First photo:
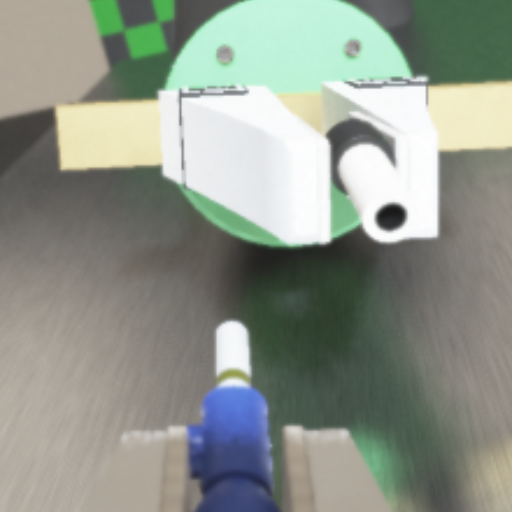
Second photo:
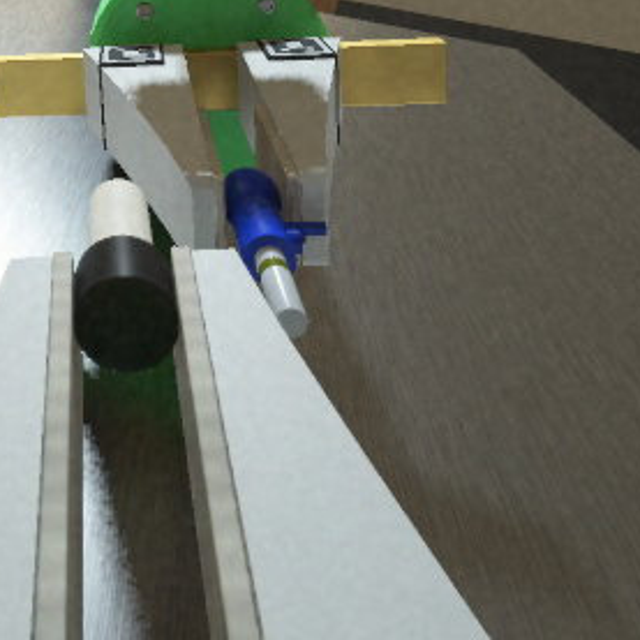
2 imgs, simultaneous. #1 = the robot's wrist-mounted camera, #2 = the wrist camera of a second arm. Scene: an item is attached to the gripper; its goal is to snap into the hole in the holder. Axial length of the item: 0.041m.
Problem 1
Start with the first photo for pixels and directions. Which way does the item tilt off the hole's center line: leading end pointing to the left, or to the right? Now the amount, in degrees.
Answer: 2.9 deg right

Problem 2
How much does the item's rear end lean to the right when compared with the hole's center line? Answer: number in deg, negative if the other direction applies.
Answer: -2.9

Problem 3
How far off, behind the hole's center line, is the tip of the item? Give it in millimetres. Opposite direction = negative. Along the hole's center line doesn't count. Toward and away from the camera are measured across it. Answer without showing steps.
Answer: +11.8

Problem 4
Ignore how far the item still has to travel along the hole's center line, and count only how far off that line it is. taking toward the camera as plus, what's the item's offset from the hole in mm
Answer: -11.8 mm
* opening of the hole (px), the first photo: (391, 217)
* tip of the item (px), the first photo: (231, 333)
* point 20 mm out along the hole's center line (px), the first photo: (440, 303)
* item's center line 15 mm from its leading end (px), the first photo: (234, 408)
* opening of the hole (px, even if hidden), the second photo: (118, 206)
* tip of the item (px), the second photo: (291, 323)
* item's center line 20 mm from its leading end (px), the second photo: (264, 243)
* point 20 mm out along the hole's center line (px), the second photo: (114, 144)
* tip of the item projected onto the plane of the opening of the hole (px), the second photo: (291, 324)
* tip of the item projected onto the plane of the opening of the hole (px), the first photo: (231, 332)
